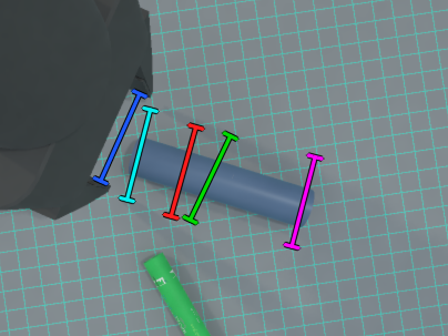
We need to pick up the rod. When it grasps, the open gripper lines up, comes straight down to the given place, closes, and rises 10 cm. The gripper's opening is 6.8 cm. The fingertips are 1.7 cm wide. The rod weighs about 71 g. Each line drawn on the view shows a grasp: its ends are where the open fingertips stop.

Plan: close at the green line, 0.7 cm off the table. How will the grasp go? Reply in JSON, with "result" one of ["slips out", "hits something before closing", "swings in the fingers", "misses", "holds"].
{"result": "holds"}
